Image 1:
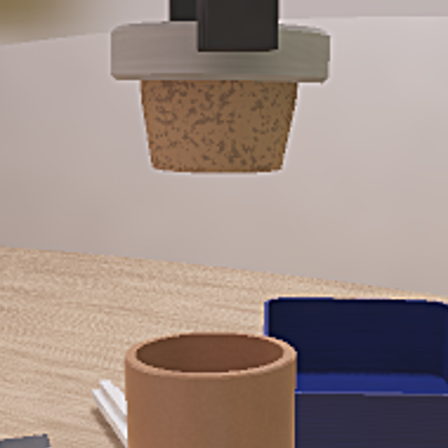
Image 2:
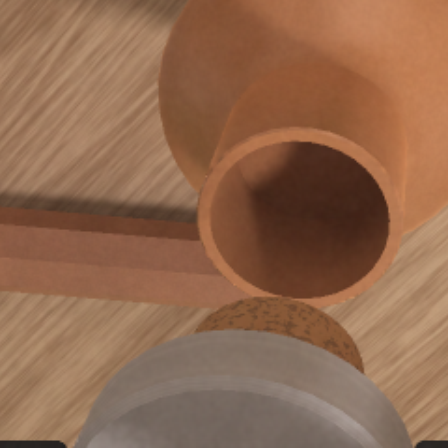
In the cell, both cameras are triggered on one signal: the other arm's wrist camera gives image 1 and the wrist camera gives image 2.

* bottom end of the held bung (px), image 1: (216, 166)
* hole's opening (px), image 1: (209, 351)
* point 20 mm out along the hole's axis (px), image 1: (208, 247)
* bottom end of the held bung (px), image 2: (274, 373)
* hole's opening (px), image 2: (299, 222)
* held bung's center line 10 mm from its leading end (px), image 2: (260, 427)
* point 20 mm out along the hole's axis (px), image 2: (283, 295)
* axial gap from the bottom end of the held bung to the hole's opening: 34.9 mm
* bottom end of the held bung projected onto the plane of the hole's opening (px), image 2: (303, 230)
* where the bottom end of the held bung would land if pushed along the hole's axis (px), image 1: (217, 350)

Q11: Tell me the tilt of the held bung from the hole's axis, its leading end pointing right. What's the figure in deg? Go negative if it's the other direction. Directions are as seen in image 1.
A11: -1

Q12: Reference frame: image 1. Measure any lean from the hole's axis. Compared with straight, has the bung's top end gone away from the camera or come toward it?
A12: Toward

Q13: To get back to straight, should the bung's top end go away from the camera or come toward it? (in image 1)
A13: Away

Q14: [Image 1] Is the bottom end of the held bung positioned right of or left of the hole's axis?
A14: right

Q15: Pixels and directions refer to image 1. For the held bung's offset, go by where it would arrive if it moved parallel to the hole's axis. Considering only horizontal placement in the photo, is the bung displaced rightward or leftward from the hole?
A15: It's displaced rightward.

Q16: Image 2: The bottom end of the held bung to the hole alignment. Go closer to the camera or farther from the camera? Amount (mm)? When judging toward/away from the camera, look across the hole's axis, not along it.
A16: closer, 1.4 mm

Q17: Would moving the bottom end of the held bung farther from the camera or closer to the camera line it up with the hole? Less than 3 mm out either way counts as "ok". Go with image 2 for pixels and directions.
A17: ok
